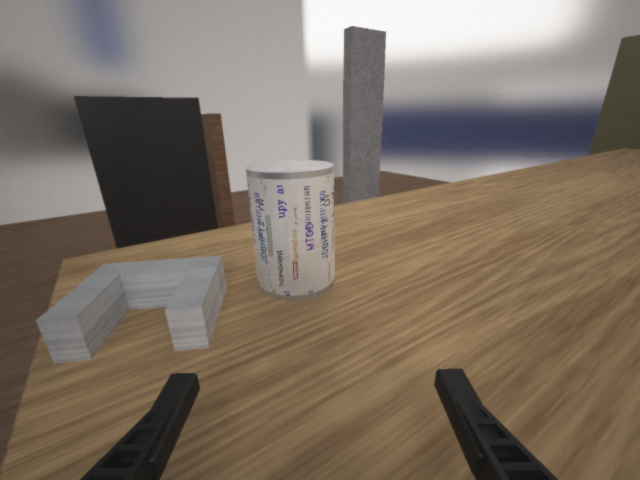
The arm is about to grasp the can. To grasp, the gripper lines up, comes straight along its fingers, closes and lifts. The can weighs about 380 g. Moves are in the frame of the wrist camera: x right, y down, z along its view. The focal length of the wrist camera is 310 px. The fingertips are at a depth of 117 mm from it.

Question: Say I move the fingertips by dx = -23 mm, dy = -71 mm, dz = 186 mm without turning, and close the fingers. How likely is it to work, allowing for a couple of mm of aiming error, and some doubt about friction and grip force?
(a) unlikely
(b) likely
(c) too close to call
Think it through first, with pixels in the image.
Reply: Open fingertips: [249, 222] and [340, 220]
Their height above the table: 54 mm
Way in: clear.
The fingers overlap it by 57 mm from their tips.
Width at the pads: 73 mm
Once gripped, the pads press on it head-on.
Weight: about 380 g
Center of mass: [293, 226]
The pads can hold that.
Answer: b

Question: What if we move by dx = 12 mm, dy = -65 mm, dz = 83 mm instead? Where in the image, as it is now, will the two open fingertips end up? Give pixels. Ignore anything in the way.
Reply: [267, 222] and [405, 219]

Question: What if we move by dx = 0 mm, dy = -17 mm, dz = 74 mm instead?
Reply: [246, 299] and [390, 296]
